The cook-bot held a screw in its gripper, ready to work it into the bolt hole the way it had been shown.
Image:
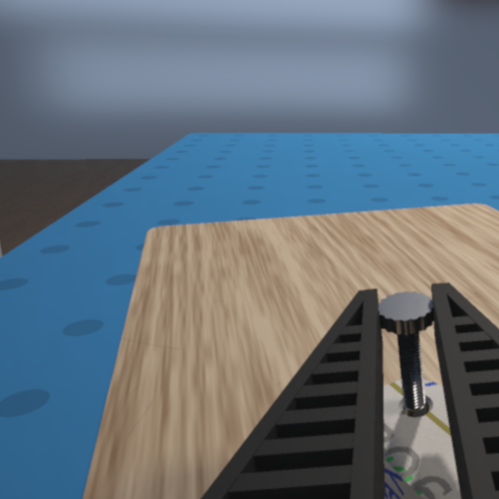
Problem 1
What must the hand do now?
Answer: It's lined up and straight, so guide it straight in.
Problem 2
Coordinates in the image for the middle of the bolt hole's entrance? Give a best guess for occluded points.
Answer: (415, 405)
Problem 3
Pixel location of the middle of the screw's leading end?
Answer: (414, 404)
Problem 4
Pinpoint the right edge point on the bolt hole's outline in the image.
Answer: (429, 404)
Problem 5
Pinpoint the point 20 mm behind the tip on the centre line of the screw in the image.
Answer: (408, 340)
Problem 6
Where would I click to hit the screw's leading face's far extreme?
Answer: (413, 397)
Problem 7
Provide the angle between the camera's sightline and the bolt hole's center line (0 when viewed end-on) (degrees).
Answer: 50
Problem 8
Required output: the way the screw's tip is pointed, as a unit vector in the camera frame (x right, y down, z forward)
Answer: [0.09, 0.94, 0.34]
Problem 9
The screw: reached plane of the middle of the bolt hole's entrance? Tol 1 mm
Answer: yes
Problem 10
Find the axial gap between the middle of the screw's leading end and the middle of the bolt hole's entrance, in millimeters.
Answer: 0.2
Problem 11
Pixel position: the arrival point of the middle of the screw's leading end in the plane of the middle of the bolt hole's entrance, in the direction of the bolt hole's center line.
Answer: (414, 404)
